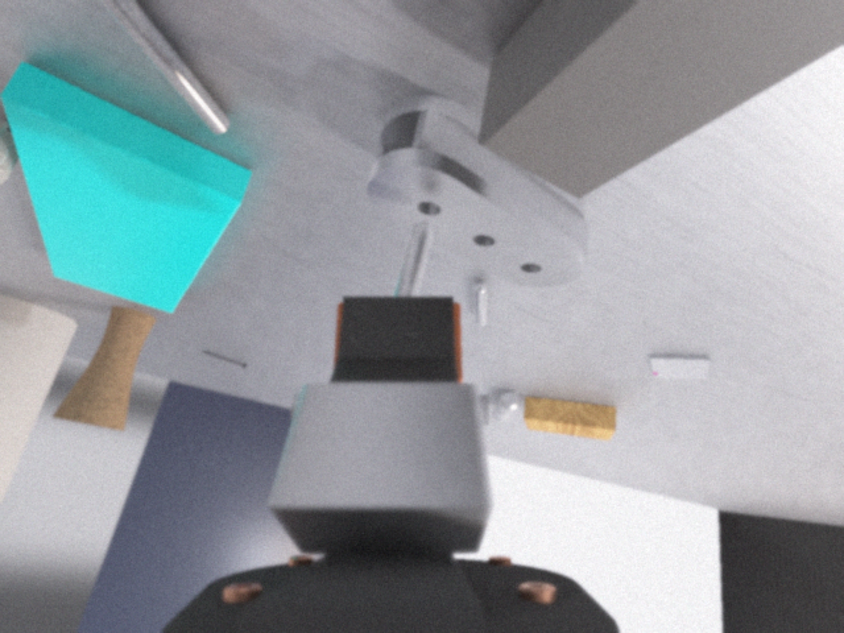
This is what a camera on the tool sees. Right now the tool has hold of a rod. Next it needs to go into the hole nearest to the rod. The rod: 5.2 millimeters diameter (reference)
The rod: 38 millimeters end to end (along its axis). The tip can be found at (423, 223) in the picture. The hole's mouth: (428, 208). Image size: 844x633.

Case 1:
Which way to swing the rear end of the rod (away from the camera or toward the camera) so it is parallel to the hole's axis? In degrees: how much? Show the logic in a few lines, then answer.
Tip at (423, 223)
10 mm back along its center line: (414, 262)
If it were straight, that would be at (415, 262)
The difference has a component of 0.3 px away from the camera
At about 2.02 px/mm, that's 0.3 / 2.02 = 0.1 mm
Its rear end leans asin(0.1 / 10) = 1° that way, so its tip points toward the camera
=> 1° toward
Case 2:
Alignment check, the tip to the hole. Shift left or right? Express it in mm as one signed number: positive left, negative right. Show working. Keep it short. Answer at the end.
Tip at (423, 223), hole at (428, 208)
Gap along the axis ≈ 4.3 mm
Pushed straight in, it lands at (427, 207)
Its miss has a component of 2.2 px left
Scale that way ≈ 4.38 px/mm
Offset = 2.2 / 4.38 = 0.5 mm
=> -0.5
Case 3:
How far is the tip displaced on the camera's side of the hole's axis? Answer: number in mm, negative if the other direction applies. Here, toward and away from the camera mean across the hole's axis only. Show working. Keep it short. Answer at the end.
Tip at (423, 223), hole at (428, 208)
Gap along the axis ≈ 4.3 mm
Pushed straight in, it lands at (427, 207)
Its miss has a component of 1.1 px toward the camera
Scale that way ≈ 2.42 px/mm
Offset = 1.1 / 2.42 = 0.5 mm
=> 0.5
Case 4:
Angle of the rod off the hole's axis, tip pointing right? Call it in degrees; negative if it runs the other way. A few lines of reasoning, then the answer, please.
Tip at (423, 223)
10 mm back along its center line: (414, 262)
If it were straight, that would be at (415, 262)
The difference has a component of 1.7 px left
At about 4.59 px/mm, that's 1.7 / 4.59 = 0.4 mm
Its rear end leans asin(0.4 / 10) = 2° that way, so its tip points right
=> 2
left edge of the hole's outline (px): (416, 206)
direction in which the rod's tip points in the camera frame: [0.21, -0.92, 0.33]
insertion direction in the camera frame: [0.18, -0.92, 0.34]
